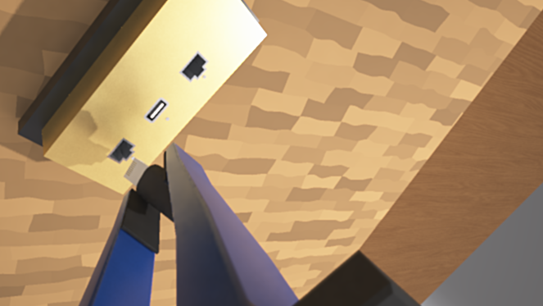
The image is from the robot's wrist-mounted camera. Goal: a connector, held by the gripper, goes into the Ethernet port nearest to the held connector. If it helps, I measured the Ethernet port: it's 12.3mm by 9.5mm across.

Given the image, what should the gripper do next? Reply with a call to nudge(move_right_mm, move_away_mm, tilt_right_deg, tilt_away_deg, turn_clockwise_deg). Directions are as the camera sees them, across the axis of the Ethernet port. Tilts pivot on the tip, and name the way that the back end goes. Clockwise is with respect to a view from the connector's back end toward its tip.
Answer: nudge(-1.9, -2.8, -20, 0, 0)

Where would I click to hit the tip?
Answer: [133, 168]

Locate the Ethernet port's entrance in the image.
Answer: [121, 151]

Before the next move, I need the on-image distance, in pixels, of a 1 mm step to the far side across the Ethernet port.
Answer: 1.5

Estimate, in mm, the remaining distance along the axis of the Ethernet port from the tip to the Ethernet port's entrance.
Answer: 15.0 mm

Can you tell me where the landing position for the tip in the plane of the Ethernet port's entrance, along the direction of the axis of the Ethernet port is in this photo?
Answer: [126, 153]

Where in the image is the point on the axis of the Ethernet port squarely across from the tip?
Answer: [127, 166]

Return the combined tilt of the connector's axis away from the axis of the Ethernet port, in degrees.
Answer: 20°
